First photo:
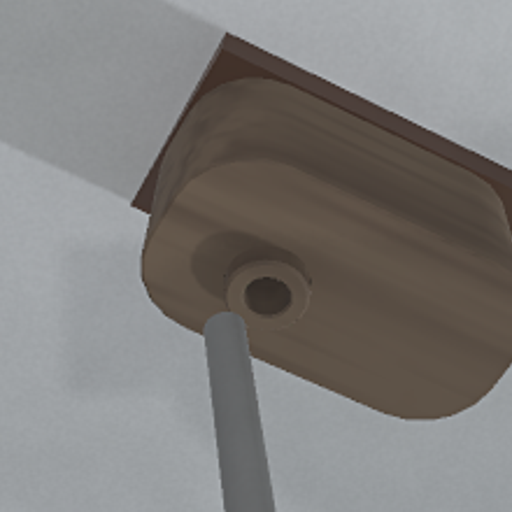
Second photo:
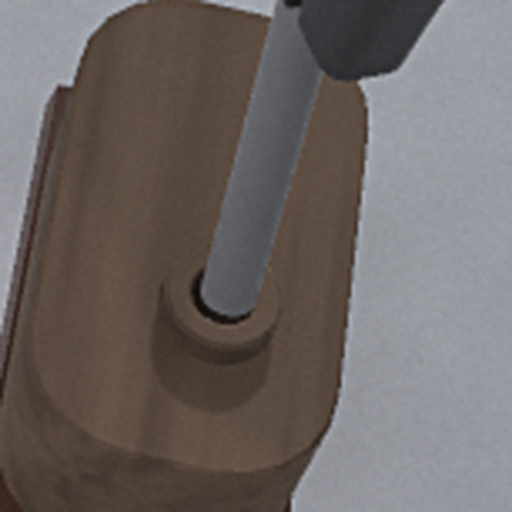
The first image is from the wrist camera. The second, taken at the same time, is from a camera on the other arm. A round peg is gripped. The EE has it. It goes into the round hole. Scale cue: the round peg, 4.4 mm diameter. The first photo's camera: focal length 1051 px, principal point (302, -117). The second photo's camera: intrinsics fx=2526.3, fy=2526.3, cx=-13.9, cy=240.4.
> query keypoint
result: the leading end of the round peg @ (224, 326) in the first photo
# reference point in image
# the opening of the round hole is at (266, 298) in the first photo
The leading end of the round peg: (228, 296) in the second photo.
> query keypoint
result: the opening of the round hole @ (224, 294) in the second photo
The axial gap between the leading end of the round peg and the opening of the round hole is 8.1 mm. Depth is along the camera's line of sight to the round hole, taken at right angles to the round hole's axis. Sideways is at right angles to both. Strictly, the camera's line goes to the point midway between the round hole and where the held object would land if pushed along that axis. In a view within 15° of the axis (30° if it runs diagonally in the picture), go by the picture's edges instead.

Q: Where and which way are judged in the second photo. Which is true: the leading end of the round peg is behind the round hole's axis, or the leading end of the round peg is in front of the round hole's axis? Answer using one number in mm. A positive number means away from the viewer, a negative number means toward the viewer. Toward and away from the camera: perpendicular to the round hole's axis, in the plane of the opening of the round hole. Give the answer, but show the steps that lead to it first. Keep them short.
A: The second photo: leading end at (228, 296), round hole at (224, 294)
The first photo: leading end at (224, 326), round hole at (266, 298)
Let g be the gap along the axis, d the offset away from the second photo's camera, and s the offset to the right in the second photo
s ≈ 0.3 mm
In the second photo it looks 0.0 mm out along the axis: 0.55 g + 0.83 d = 0.0
In the first photo it looks -4.3 mm across the axis (right is positive): 0.78 d - 0.63 s = -4.3
Solving: g = 8.0 mm, d = -5.3 mm
=> -5.3

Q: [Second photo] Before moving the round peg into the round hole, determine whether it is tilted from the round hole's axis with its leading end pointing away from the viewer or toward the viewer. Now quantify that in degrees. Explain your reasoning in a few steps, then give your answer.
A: If it were straight, the round peg would be seen about 33° from end-on
It's seen about 42° from end-on
Its tail end leans 42 - 33 = 9° away from the viewer, so its leading end points toward the viewer
=> toward, 9 degrees

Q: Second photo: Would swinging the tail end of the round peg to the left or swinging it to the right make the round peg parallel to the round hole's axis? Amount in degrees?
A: right, 6 degrees
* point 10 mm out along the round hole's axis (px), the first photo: (263, 365)
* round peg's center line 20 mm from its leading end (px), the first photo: (247, 494)
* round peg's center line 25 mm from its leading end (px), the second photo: (292, 64)
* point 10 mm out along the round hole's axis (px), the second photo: (253, 229)
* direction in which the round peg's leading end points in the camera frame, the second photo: [-0.11, 0.66, 0.74]
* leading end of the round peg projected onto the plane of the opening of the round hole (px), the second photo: (205, 347)
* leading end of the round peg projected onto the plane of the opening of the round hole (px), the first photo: (229, 274)
